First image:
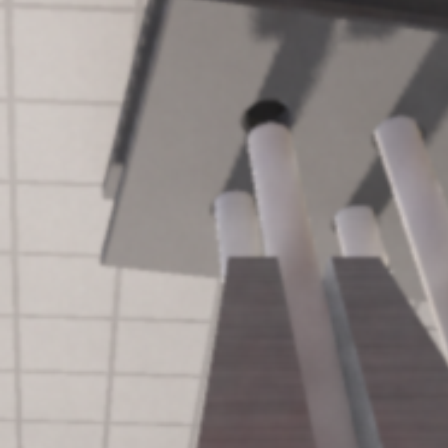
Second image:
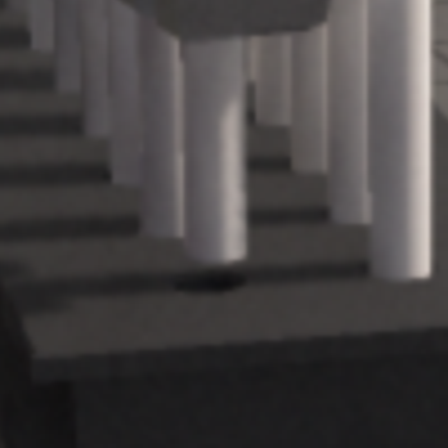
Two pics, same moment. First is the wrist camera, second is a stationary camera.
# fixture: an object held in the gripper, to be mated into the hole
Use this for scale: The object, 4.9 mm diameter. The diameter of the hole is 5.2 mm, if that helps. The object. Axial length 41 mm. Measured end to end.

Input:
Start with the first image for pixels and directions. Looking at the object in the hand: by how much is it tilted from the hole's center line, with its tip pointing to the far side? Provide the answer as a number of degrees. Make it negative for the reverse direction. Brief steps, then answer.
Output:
Tip at (269, 138)
30 mm back along its center line: (318, 399)
If it were straight, that would be at (318, 399)
The difference has a component of 0.0 px to the far side
At about 6.33 px/mm, that's 0.0 / 6.33 = 0.0 mm
Its back end leans asin(0.0 / 30) = 0° that way
Final answer: 0
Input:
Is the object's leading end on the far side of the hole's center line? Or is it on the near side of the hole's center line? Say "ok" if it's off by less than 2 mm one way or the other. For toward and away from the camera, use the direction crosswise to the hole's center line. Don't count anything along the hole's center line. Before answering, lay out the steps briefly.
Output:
The first image: tip at (269, 138), hole at (267, 119)
The second image: tip at (215, 253), hole at (206, 281)
Let g be the gap along the axis, d the offset away from the first image's camera, and s the offset to the right in the first image
s ≈ -0.2 mm
In the first image it looks 2.2 mm out along the axis: 0.72 g + 0.69 d = 2.2
In the second image it looks 0.8 mm across the axis (right is positive): 0.84 d - 0.54 s = 0.8
Solving: g = 2.3 mm, d = 0.8 mm
Final answer: ok
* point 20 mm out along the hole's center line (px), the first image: (296, 269)
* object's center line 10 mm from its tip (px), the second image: (213, 130)
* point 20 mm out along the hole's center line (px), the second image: (200, 35)
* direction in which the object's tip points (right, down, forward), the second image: [0.01, 0.94, 0.34]
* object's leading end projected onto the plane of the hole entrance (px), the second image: (216, 280)
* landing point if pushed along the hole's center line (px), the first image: (267, 124)
